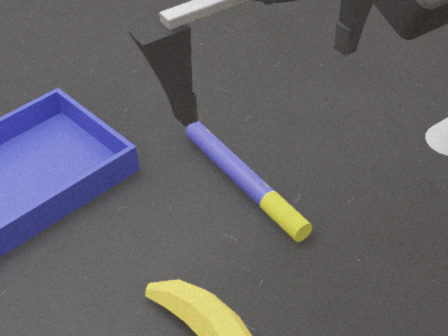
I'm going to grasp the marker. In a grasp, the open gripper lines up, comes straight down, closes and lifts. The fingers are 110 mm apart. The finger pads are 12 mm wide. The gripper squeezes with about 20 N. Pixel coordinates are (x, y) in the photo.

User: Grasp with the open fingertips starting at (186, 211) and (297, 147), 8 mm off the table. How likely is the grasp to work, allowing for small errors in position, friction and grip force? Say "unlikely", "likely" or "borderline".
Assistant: likely
